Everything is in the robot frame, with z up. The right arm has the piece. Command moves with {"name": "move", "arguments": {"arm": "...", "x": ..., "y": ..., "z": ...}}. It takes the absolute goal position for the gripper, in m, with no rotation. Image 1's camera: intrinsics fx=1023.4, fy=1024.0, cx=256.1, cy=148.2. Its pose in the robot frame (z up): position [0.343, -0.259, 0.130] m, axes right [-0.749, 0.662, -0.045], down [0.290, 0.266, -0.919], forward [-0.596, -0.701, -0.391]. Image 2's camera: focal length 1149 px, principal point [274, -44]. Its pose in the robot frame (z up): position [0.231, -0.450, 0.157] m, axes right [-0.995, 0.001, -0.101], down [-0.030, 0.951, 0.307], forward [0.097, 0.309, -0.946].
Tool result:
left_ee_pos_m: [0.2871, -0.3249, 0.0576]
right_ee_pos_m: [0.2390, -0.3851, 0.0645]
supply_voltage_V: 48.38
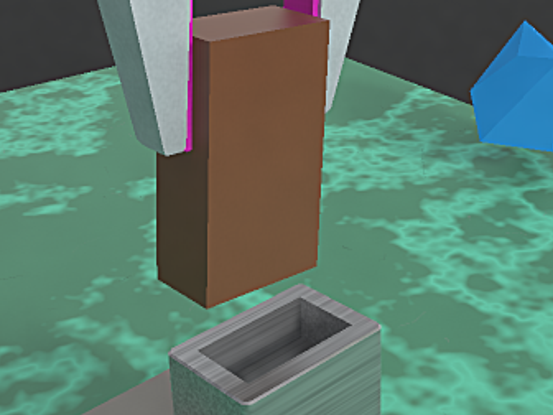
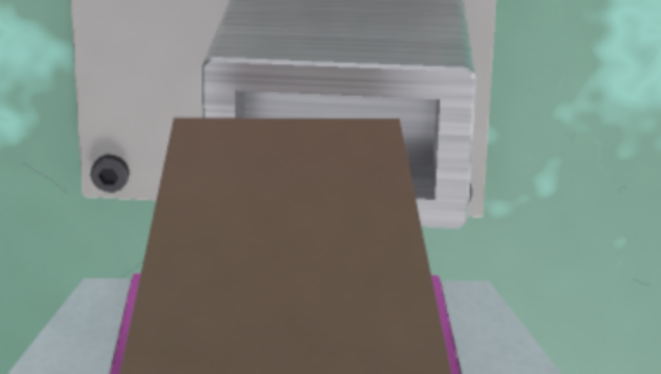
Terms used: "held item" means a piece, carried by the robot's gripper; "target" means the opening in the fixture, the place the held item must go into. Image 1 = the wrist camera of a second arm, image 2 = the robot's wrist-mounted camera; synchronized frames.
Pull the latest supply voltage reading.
48.38 V
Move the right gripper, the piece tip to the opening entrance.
{"name": "move", "arguments": {"arm": "right", "x": 0.2339, "y": -0.3814, "z": 0.0500}}
